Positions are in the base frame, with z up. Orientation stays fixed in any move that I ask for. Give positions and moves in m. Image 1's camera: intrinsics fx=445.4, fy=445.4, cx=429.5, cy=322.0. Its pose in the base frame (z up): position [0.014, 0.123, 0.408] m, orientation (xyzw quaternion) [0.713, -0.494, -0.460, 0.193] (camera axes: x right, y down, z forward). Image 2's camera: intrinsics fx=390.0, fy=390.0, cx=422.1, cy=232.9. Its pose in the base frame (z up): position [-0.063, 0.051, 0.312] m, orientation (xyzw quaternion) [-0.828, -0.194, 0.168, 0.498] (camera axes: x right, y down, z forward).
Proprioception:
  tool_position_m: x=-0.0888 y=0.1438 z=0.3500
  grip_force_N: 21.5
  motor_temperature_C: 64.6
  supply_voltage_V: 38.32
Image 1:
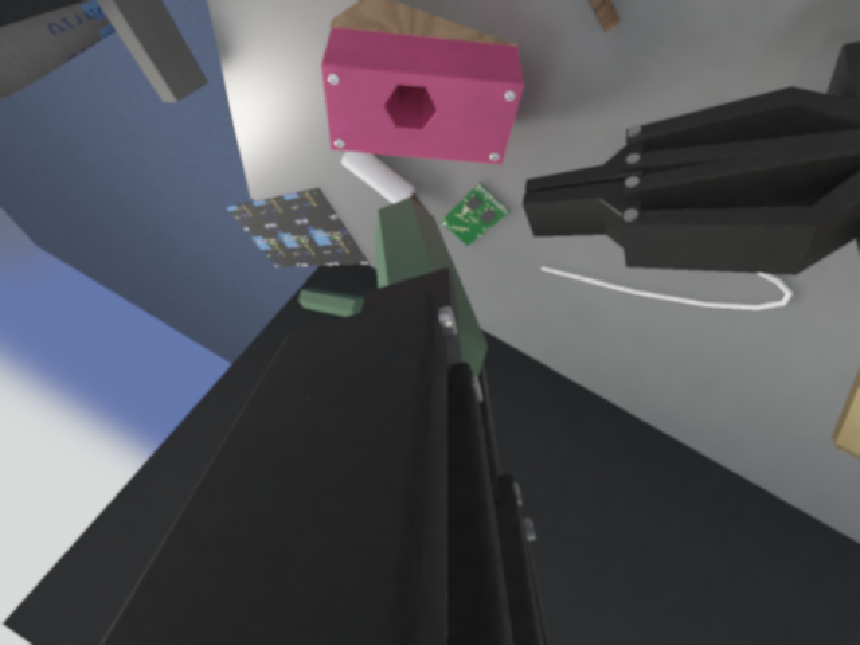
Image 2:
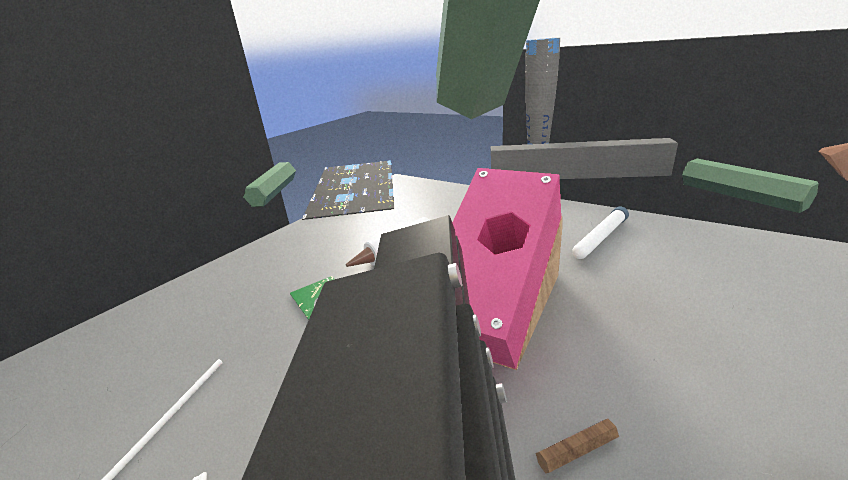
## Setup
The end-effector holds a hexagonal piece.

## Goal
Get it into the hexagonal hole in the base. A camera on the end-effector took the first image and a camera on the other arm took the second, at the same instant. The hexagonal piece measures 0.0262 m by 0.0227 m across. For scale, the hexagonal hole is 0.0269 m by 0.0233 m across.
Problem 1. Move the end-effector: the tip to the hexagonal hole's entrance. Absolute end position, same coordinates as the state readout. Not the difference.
x=-0.0888 y=0.1809 z=0.2775
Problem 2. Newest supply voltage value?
38.32 V
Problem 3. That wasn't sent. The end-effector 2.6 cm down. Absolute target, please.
x=-0.0888 y=0.1438 z=0.3240
